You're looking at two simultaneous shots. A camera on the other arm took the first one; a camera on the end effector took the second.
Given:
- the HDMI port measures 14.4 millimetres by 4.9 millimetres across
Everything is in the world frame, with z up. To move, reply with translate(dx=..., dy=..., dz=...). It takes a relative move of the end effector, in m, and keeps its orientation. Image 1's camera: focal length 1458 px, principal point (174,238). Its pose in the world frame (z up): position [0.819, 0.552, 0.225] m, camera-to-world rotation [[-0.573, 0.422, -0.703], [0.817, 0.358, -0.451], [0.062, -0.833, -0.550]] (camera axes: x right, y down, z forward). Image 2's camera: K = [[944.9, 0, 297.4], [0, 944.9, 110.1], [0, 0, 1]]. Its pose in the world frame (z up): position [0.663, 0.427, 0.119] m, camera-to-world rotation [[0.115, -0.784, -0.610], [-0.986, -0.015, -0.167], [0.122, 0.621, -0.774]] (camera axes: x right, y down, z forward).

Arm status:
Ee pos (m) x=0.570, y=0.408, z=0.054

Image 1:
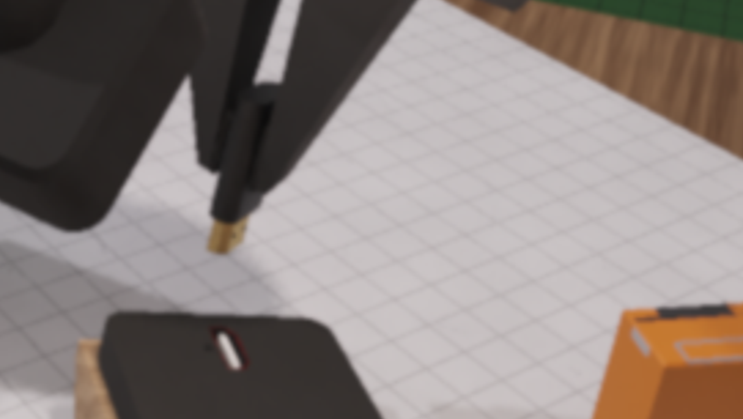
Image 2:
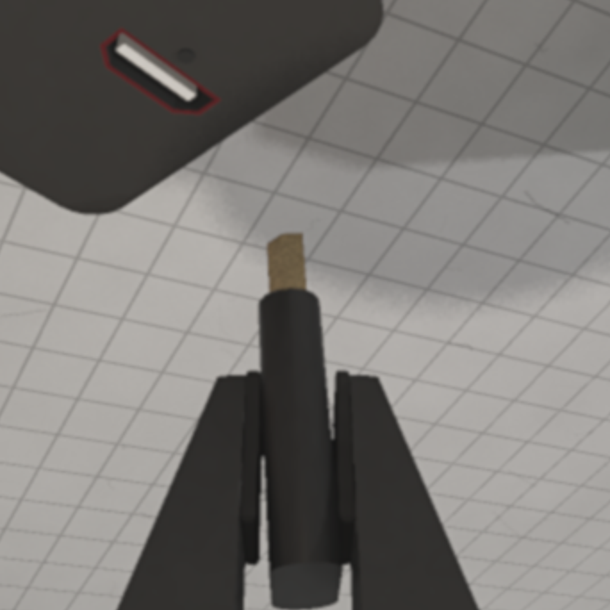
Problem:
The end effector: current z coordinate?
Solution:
0.054 m
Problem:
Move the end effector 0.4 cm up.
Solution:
translate(dx=0.000, dy=0.000, dz=0.004)
